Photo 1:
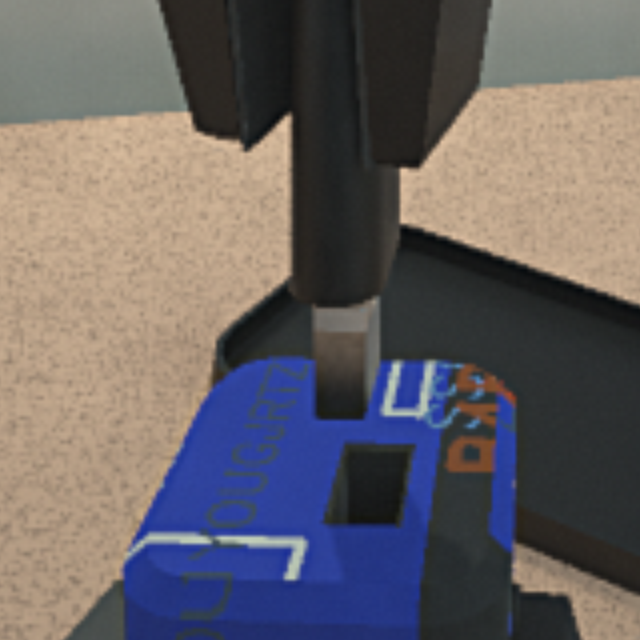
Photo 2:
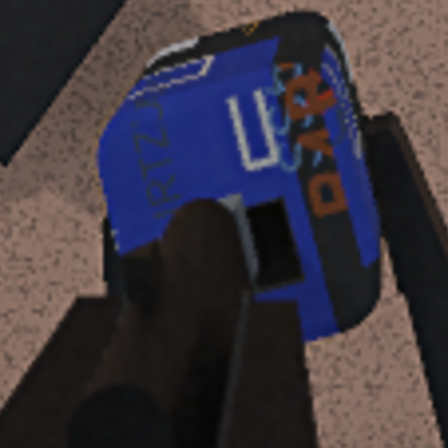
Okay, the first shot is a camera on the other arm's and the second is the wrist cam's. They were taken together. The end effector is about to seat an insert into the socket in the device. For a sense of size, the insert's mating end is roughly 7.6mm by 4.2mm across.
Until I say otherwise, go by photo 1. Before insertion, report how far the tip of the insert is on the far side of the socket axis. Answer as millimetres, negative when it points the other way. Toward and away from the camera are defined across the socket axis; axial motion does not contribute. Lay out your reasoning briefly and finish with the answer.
Photo 1: tip at (348, 393), socket at (371, 482)
Photo 2: tip at (231, 232), socket at (269, 245)
Let g be the gap along the axis, d the offset away from photo 1's camera, and s the offset to the right in photo 1
s ≈ -1.9 mm
In photo 1 it looks 6.6 mm out along the axis: 0.8 g + 0.61 d + 0.01 s = 6.6
In photo 2 it looks -0.4 mm out along the axis: 0.42 g - 0.72 d - 0.55 s = -0.4
Solving: g = 4.7 mm, d = 4.7 mm
Final answer: +4.7
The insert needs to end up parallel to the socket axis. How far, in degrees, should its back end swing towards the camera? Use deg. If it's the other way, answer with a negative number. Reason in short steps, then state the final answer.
Tip at (348, 393)
30 mm back along its center line: (348, 45)
If it were straight, that would be at (346, 50)
The difference has a component of 5.0 px further from the camera
At about 3.64 px/mm, that's 5.0 / 3.64 = 1.4 mm
Its back end leans asin(1.4 / 30) = 3° that way, so its tip points nearer to the camera
Final answer: +3
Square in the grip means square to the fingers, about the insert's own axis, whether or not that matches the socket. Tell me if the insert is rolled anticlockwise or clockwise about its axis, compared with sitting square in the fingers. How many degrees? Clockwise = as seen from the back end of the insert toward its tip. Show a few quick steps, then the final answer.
Across its tip, its midline runs from (323, 393) to (372, 394)
Square in the fingers, that would run from (325, 389) to (370, 398)
So it's rolled about 16° anticlockwise
Final answer: 16° anticlockwise
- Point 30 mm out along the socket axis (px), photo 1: (370, 127)
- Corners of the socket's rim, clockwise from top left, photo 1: (348, 445), (410, 447), (396, 522), (328, 520)
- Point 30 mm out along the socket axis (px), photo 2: (234, 415)
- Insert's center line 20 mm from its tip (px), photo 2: (199, 326)
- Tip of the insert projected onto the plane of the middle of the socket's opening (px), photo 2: (237, 212)
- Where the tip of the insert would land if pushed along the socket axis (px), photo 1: (348, 445)
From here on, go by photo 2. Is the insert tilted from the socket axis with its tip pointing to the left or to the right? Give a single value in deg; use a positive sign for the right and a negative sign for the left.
+1
